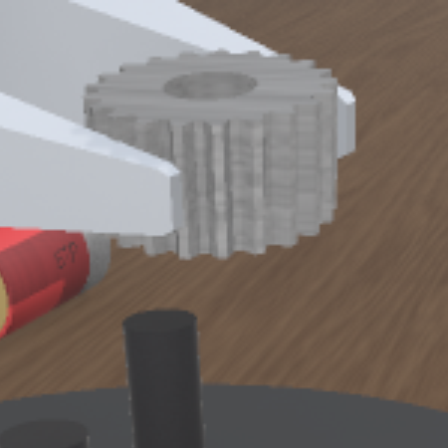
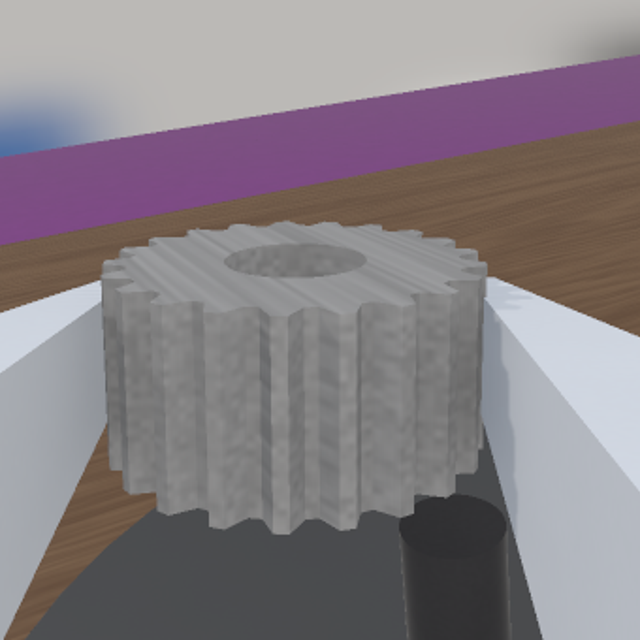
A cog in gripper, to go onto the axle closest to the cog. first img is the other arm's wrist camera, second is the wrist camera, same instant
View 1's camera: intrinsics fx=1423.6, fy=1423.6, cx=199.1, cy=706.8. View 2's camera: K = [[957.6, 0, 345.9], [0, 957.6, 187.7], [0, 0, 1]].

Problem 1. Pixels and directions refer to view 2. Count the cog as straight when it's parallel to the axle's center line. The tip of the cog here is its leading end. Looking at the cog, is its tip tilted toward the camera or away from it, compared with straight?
toward
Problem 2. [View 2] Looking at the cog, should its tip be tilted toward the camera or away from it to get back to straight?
away
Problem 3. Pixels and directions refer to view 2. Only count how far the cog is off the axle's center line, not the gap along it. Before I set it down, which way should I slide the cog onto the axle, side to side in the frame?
Right
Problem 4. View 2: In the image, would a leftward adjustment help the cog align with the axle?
No
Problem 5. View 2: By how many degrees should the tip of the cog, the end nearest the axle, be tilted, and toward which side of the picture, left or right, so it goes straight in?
5° to the right
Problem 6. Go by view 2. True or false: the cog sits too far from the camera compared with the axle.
False
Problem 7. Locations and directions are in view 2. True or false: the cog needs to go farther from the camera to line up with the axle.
True
